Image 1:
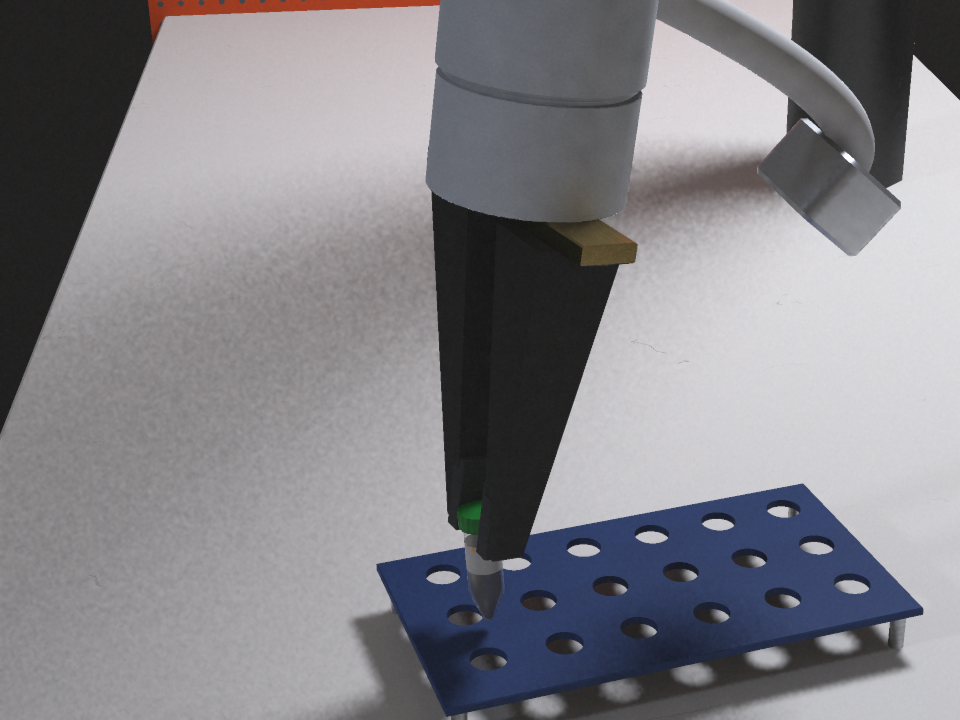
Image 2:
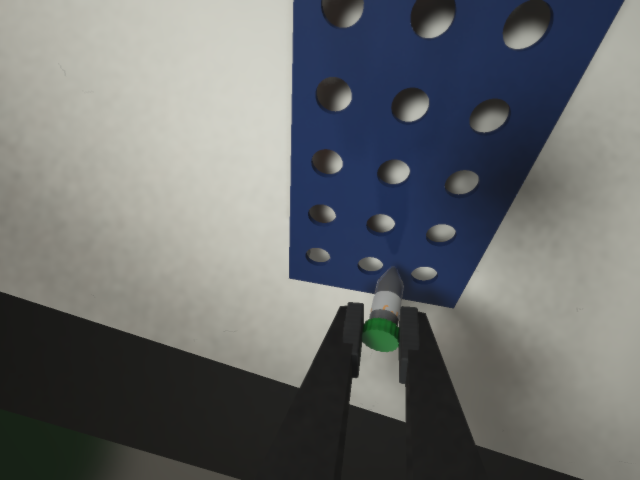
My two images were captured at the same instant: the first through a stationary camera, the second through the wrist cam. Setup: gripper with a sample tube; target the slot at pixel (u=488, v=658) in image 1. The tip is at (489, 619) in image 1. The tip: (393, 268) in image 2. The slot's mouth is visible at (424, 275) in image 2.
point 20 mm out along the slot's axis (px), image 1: (487, 604)
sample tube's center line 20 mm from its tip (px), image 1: (484, 562)
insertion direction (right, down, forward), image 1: [0.02, 0.90, 0.44]
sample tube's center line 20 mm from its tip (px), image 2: (386, 302)
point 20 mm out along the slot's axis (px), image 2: (426, 310)
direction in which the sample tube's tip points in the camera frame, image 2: [0.29, -0.65, 0.71]
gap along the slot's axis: 0.36 cm
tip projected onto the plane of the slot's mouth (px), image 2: (393, 262)
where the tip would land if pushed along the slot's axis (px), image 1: (489, 628)
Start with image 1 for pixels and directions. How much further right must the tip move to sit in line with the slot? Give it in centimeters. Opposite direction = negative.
-0.05
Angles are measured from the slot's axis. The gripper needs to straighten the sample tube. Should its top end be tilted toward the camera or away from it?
toward
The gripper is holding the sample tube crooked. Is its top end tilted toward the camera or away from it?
away
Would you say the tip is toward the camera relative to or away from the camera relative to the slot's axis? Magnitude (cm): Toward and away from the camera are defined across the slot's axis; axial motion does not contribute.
1.61 cm away
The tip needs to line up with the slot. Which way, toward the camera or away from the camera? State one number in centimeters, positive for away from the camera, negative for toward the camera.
-1.61
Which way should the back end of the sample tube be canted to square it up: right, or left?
It should be canted right.
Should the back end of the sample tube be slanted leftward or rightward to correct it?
It should be slanted rightward.
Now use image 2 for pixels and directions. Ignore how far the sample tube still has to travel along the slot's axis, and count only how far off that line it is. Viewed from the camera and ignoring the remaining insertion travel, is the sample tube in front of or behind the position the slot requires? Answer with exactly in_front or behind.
in_front
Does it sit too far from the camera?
No.
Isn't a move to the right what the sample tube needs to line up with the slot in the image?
Yes
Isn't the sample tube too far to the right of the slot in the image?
No
